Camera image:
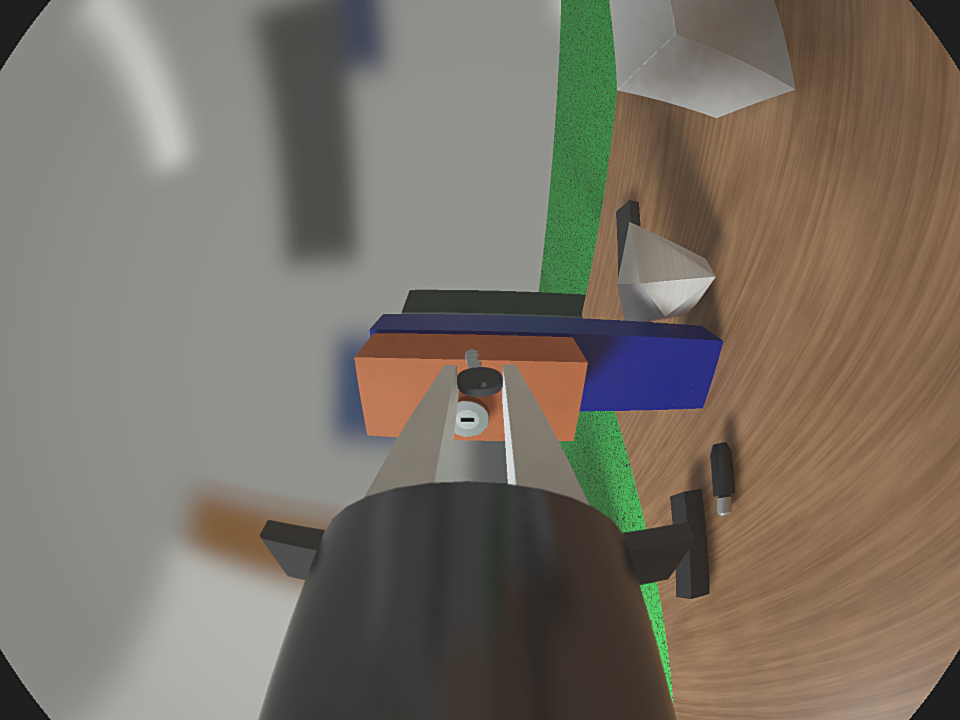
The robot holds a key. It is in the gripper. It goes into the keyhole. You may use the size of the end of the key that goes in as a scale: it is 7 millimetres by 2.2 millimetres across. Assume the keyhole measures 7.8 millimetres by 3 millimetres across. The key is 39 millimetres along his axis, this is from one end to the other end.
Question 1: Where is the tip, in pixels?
[471, 351]
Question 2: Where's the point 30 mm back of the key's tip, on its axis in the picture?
[480, 381]
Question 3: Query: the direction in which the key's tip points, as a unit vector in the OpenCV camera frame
[-0.15, -0.44, 0.89]
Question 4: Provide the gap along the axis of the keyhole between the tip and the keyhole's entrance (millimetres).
1.5 mm
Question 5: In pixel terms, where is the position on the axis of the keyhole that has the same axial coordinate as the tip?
[467, 421]
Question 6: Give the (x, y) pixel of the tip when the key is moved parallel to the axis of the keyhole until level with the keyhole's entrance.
[471, 350]
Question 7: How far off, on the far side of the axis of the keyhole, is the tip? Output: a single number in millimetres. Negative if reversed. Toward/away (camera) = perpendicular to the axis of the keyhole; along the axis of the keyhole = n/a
-41.7
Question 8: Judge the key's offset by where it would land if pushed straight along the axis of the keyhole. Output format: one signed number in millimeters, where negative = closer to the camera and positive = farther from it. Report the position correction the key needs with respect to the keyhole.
41.7
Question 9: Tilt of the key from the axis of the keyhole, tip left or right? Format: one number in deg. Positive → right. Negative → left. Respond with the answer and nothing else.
-9
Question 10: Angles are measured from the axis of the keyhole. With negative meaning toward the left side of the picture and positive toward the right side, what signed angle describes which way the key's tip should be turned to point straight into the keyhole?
+9°
